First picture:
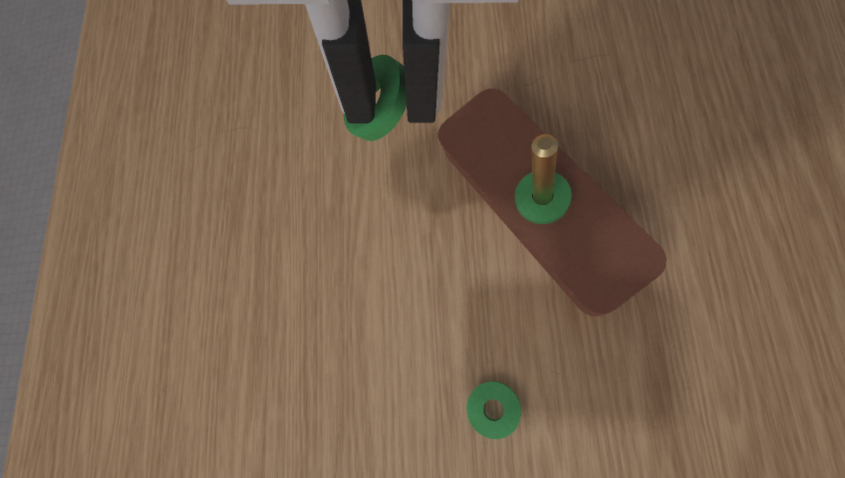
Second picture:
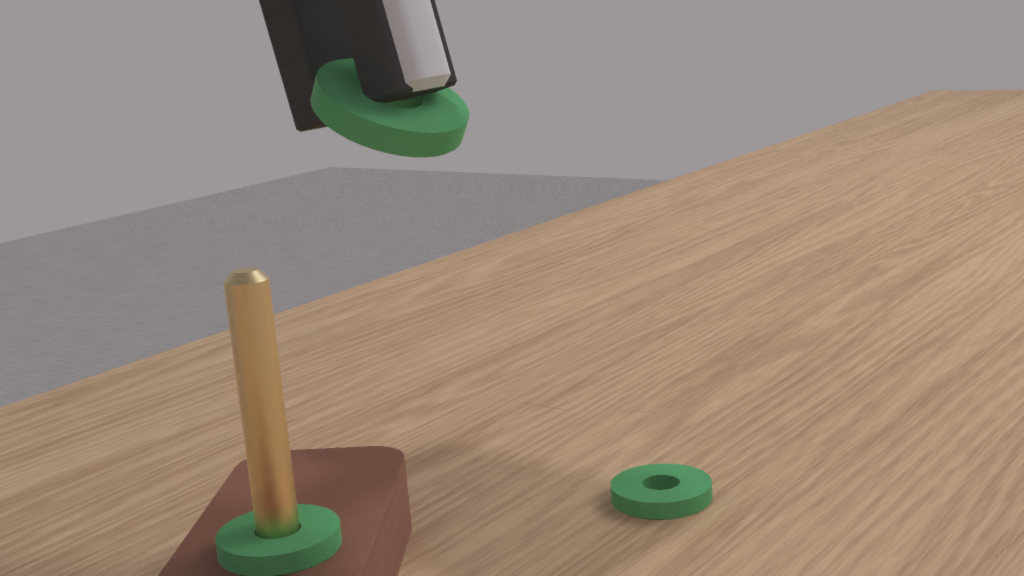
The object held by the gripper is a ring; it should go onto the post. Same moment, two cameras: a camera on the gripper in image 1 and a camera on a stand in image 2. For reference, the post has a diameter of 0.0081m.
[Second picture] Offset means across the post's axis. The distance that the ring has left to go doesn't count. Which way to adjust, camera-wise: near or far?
Far.

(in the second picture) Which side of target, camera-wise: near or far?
Near.

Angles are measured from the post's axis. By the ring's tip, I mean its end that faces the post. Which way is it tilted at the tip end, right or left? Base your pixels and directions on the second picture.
left

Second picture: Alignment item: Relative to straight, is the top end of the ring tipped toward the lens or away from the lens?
The top end is tipped 21° toward the lens.

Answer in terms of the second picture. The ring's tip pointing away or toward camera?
away

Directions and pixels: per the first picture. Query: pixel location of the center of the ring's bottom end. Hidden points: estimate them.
(380, 101)

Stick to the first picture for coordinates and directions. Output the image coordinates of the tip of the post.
(544, 143)

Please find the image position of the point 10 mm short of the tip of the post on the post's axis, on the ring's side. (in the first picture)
(545, 128)

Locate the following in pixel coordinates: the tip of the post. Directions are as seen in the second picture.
(245, 270)

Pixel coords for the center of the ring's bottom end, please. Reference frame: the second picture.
(387, 119)

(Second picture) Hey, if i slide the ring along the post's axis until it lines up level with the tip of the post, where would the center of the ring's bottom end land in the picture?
(404, 302)

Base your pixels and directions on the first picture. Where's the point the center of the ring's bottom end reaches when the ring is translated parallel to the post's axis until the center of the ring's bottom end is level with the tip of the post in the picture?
(409, 145)
